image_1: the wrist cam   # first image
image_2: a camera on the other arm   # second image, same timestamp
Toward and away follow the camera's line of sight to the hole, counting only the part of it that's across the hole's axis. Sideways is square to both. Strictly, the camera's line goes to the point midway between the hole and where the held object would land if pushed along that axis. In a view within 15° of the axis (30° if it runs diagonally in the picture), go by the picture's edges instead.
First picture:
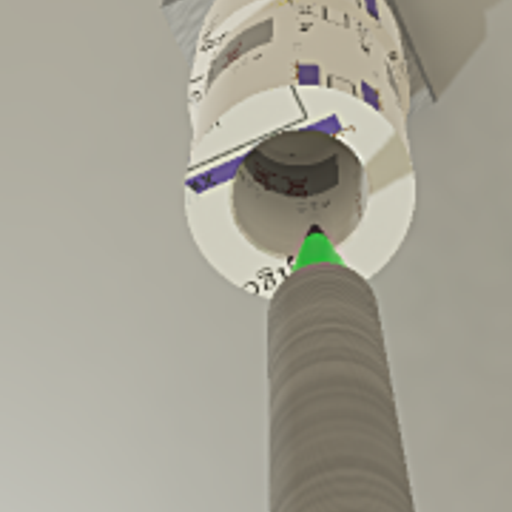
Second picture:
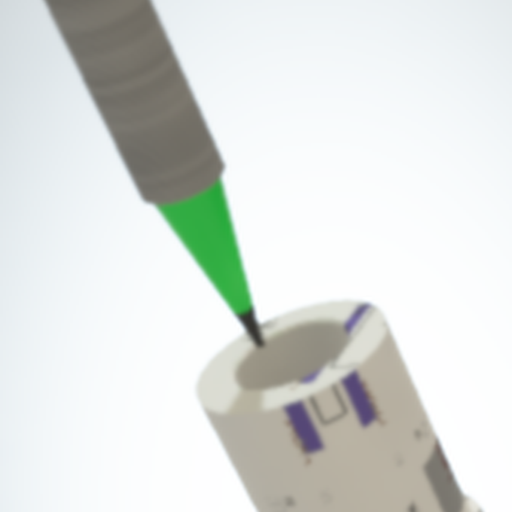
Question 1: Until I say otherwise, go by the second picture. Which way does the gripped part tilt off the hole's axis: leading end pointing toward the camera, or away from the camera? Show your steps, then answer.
If it were straight, the gripped part would be seen about 66° from end-on
It's seen about 62° from end-on
Its tail end leans 66 - 62 = 4° toward the camera, so its leading end points away from the camera
Final answer: Away
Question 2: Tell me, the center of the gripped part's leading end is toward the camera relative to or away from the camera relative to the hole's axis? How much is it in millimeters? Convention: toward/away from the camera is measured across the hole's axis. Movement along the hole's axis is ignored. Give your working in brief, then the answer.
The second picture: leading end at (260, 345), hole at (290, 353)
The first picture: leading end at (314, 228), hole at (300, 194)
Let g be the gap along the axis, d the offset away from the second picture's camera, and s the offset to the right in the second picture
s ≈ -3.6 mm
In the second picture it looks 3.0 mm out along the axis: 0.91 g + 0.42 d = 3.0
In the first picture it looks 4.6 mm out along the axis: 0.39 g + 0.81 d - 0.43 s = 4.6
Solving: g = 2.0 mm, d = 2.8 mm
Final answer: 2.8 mm away
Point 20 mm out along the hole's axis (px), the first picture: (301, 257)
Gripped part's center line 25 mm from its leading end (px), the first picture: (321, 300)
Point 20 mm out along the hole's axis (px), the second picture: (236, 241)
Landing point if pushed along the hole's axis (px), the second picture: (265, 356)
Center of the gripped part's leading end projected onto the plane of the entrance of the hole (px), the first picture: (314, 222)
